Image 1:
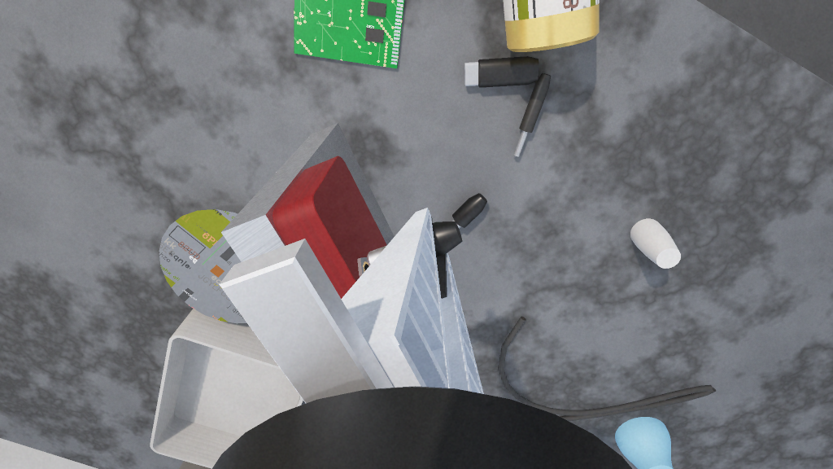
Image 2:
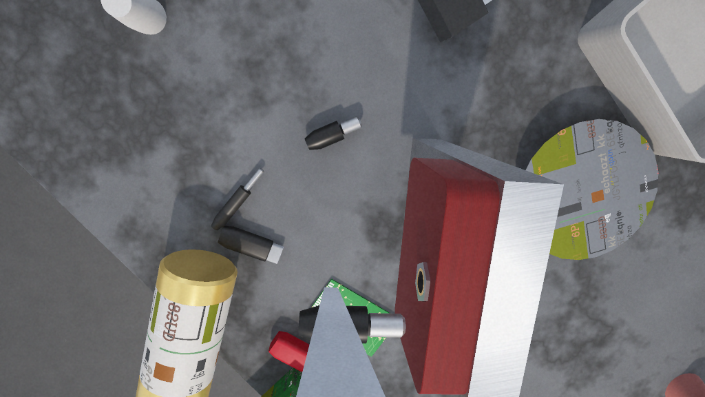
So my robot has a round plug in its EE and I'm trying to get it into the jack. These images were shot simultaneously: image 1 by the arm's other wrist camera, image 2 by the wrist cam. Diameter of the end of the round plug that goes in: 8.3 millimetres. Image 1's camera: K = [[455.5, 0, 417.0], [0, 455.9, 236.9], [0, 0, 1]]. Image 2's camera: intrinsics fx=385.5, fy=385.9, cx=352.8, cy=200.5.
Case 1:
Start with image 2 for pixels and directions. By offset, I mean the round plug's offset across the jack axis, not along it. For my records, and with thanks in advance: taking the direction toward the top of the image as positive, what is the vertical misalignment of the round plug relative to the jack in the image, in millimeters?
-16.1 mm
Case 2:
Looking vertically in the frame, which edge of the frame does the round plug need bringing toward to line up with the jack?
The top edge
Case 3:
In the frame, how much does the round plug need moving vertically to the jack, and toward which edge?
16.1 mm, toward the top edge
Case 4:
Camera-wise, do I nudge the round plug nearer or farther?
farther
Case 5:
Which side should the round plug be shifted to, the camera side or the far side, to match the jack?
The far side, 5.7 mm.
